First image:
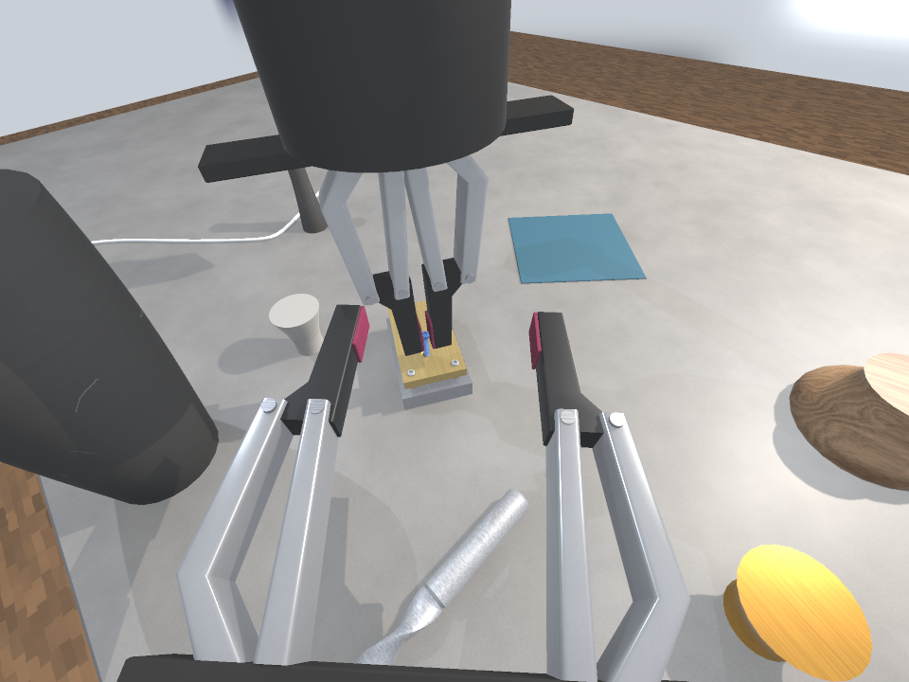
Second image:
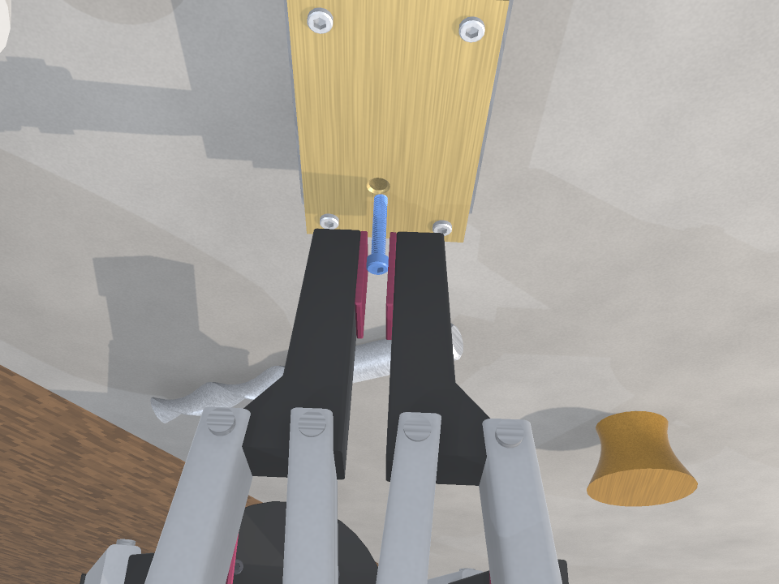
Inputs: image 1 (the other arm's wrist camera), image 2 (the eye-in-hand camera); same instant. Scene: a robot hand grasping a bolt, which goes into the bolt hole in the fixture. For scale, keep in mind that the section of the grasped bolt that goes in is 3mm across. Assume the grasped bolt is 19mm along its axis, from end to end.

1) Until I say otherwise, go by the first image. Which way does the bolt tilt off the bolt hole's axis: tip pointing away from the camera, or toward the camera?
Away
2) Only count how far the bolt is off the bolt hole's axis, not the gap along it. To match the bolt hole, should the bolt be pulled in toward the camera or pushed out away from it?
Pushed out
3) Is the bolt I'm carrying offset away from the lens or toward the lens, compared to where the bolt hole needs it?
It's offset toward the lens.
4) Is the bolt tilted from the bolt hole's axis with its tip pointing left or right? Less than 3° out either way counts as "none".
none
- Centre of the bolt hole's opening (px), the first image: [425, 353]
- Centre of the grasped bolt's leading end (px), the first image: [427, 354]
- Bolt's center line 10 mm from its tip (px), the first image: [425, 343]
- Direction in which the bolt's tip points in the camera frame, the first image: [0.01, 0.64, 0.77]
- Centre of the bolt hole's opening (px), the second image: [378, 186]
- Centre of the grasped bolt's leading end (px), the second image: [380, 198]
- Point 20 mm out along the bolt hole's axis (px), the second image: [373, 259]
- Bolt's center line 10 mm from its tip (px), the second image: [379, 235]
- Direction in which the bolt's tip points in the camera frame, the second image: [0.03, -0.85, 0.53]
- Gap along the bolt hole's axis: 1.5 mm
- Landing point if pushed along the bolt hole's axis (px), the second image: [381, 193]
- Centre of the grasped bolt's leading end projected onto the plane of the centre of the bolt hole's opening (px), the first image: [427, 356]
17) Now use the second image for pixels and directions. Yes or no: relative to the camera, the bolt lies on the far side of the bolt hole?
Yes
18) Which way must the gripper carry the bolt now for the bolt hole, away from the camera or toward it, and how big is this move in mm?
Toward the camera, 2.2 mm.
